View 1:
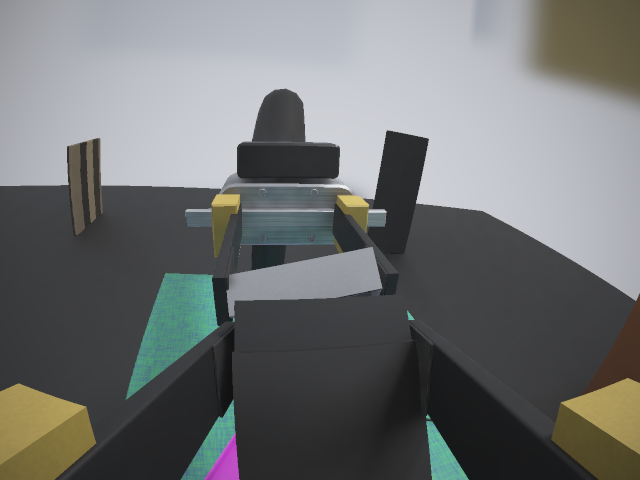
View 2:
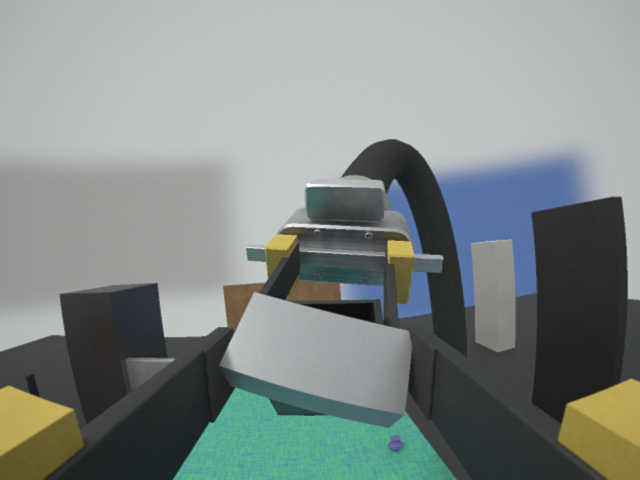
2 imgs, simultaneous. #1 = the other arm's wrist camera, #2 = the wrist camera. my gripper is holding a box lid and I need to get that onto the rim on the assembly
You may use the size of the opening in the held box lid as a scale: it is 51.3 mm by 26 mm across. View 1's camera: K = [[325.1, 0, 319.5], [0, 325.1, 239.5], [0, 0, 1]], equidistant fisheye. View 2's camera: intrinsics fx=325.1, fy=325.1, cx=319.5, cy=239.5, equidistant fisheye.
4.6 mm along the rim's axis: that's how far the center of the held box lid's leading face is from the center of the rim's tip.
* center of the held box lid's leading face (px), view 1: (309, 310)
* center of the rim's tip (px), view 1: (316, 309)
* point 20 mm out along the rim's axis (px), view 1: (312, 253)
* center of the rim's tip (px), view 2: (318, 328)
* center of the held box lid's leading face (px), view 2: (317, 371)
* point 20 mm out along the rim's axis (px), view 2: (317, 300)
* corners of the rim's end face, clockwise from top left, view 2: (255, 300), (380, 299), (387, 356), (249, 357)
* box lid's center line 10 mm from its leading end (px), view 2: (320, 358)
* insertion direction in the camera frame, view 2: [0.00, 0.68, 0.73]
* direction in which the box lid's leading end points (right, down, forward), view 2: [-0.10, 0.73, 0.68]
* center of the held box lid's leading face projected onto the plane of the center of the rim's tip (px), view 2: (317, 375)
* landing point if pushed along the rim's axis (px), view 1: (310, 322)
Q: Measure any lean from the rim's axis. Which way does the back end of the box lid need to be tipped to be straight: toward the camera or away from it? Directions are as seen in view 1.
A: The back end needs to be tipped away from the camera.
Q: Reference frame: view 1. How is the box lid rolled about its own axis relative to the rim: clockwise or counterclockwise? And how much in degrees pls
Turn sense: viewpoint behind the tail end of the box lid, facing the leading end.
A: 15 degrees clockwise
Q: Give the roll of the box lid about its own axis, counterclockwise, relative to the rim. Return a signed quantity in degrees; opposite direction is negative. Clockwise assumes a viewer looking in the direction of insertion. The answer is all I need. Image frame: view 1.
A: -15
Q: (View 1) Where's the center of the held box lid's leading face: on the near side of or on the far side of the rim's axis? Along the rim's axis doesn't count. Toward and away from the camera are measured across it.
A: far side
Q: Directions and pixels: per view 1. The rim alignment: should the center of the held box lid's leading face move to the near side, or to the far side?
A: near side
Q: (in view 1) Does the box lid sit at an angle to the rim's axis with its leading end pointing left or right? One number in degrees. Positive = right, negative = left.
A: 5
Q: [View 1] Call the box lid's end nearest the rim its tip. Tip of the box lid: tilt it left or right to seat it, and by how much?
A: Left by 5°
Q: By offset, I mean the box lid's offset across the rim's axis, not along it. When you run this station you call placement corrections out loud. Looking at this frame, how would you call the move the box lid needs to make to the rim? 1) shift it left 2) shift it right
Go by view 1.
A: 2
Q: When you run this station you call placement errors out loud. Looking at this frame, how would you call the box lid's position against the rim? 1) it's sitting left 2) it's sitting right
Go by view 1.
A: 1
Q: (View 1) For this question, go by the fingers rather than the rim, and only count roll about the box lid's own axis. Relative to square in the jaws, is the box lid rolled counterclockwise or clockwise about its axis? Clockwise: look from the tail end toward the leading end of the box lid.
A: clockwise
